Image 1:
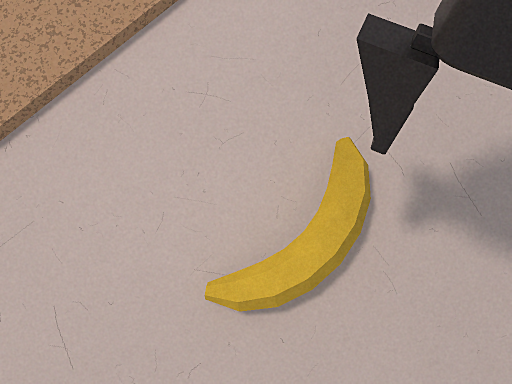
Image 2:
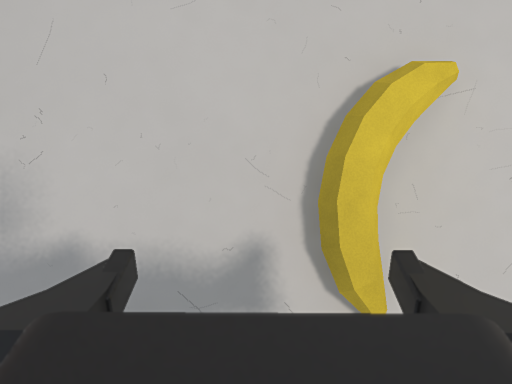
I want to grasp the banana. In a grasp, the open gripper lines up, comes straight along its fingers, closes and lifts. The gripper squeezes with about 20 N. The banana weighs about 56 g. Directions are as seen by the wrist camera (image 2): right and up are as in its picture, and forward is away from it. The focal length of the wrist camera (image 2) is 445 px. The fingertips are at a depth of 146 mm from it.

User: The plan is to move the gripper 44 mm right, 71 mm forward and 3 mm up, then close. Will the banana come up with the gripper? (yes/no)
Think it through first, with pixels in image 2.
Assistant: Open fingertips: (264, 234) and (435, 235)
Their height above the table: 8 mm
Way in: clear.
The fingers overlap it by 19 mm from their tips.
Width at the pads: 28 mm
Once gripped, the pads press on it about 5° from head-on.
Weight: about 56 g
Center of mass: (370, 171)
The pads can hold that.
Answer: yes
